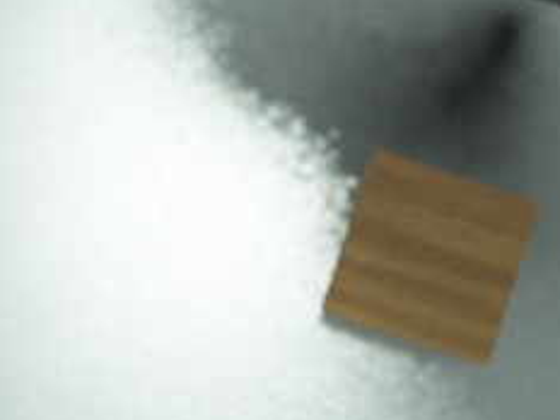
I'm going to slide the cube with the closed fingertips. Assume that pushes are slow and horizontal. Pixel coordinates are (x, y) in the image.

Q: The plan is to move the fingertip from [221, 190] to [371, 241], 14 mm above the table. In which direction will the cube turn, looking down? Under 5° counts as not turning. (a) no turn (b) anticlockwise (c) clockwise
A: a
